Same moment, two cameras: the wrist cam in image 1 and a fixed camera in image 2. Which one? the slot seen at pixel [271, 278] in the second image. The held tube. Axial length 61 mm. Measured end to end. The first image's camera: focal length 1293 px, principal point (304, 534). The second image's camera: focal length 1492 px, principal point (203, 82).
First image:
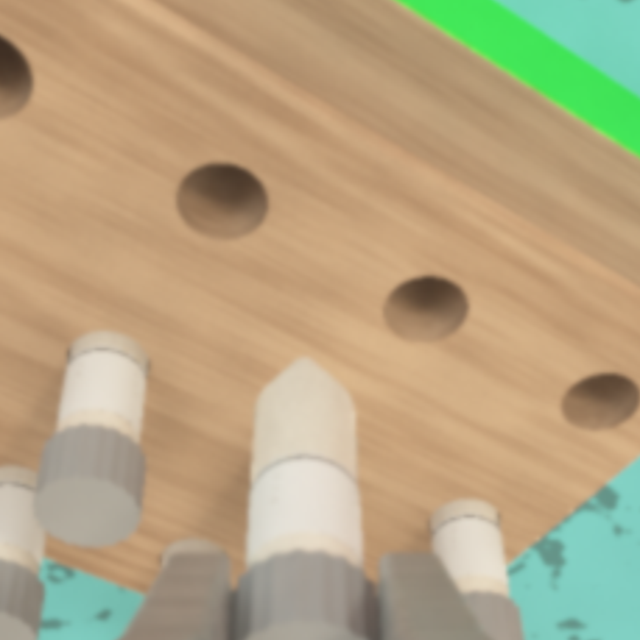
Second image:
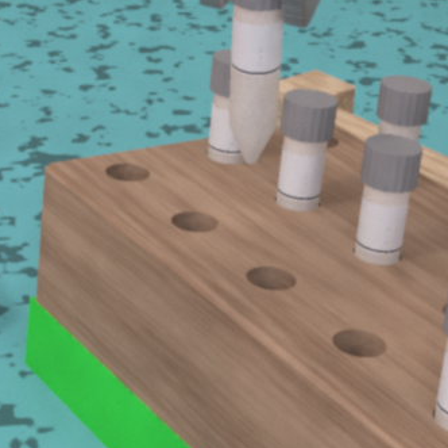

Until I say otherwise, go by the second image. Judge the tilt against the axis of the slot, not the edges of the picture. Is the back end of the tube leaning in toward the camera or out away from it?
toward

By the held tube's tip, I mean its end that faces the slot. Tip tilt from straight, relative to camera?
10° away from the camera.

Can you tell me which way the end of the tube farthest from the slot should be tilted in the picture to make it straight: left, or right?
Right

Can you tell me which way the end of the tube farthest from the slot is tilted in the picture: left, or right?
Left

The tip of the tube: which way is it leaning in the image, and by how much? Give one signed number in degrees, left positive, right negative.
-3°

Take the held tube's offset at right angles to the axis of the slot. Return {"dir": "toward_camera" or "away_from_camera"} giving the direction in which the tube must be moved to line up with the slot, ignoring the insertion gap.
{"dir": "toward_camera"}

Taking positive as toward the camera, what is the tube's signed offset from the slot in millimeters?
-10.1 mm

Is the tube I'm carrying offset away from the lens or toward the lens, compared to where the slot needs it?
It's offset away from the lens.

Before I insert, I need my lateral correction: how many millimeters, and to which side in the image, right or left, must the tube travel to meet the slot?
9.6 mm, right

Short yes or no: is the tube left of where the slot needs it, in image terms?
Yes

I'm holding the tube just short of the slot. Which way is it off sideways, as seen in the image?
Left.
